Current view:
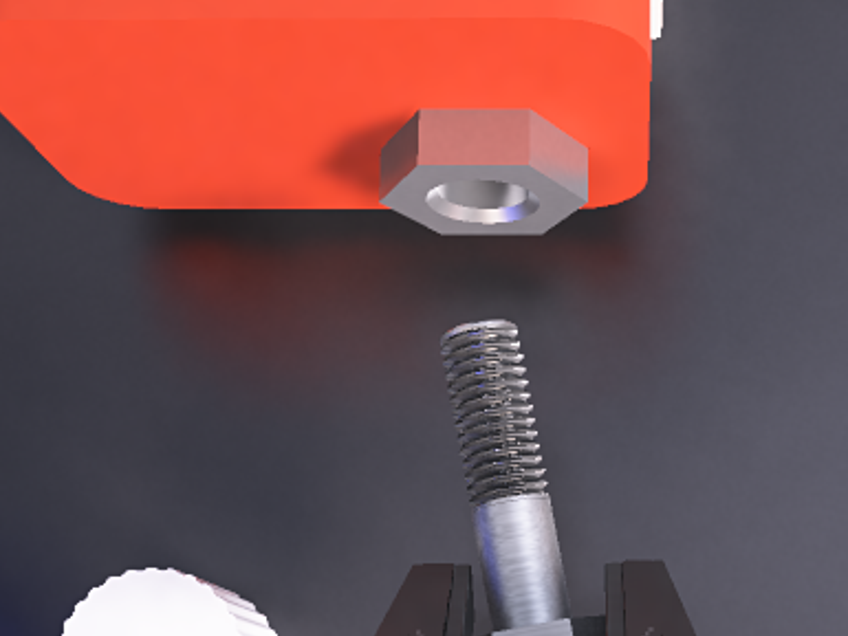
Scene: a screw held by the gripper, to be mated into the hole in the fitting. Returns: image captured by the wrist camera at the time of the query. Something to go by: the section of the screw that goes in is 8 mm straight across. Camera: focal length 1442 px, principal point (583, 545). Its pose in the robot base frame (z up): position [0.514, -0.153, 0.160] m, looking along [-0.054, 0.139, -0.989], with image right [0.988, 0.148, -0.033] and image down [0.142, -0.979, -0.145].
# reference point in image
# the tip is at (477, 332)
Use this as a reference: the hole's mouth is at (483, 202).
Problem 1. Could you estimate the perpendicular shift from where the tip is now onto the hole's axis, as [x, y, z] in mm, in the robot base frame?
[0.1, 0.0, -1.5]
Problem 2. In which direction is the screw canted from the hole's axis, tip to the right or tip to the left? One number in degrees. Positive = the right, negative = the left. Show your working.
Tip at (477, 332)
20 mm back along its center line: (514, 530)
If it were straight, that would be at (472, 533)
The difference has a component of 42.2 px to the right
At about 10.41 px/mm, that's 42.2 / 10.41 = 4.1 mm
Its back end leans asin(4.1 / 20) = 12° that way, so its tip points to the left
Answer: -12
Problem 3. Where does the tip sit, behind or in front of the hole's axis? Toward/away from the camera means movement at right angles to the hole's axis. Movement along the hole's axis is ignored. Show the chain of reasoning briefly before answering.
Tip at (477, 332), hole at (483, 202)
Gap along the axis ≈ 13.9 mm
Pushed straight in, it lands at (480, 196)
Its miss has a component of 5.8 px toward the viewer
Scale that way ≈ 3.81 px/mm
Offset = 5.8 / 3.81 = 1.5 mm
Answer: in front
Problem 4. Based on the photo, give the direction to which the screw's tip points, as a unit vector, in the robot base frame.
[-0.33, 0.94, 0.04]
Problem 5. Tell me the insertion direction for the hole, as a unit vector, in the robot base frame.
[-0.14, 0.99, 0.00]
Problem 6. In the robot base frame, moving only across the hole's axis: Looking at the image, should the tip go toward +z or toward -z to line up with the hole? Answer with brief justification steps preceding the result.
Move to the right ≈ 0.2 mm, along [0.98, 0.13, -0.11]
Move away from the viewer ≈ 1.5 mm, along [-0.11, -0.02, -0.99]
z: 0.2 × -0.11 + 1.5 × -0.99 = -1.5 mm
Answer: -z
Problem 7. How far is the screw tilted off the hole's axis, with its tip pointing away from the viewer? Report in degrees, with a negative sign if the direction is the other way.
-1
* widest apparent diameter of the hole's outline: 92 px
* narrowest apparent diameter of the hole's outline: 35 px
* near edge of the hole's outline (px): (483, 184)
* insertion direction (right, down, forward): [0.01, -0.99, 0.15]
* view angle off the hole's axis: 68°
